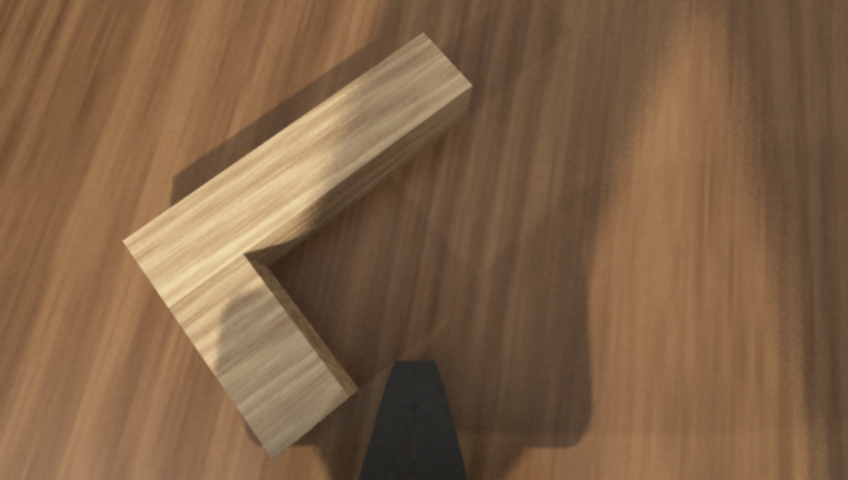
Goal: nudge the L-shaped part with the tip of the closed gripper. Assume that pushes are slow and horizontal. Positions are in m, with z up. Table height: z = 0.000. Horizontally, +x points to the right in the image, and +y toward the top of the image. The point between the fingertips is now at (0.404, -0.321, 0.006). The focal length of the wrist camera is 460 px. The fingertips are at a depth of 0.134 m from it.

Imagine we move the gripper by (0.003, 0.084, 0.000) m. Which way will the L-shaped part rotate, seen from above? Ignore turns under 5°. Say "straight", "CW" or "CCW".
CCW

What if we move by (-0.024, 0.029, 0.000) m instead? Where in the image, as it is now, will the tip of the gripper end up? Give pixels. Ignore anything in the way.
(335, 271)

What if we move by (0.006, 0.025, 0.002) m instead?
(434, 284)

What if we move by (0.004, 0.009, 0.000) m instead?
(427, 337)
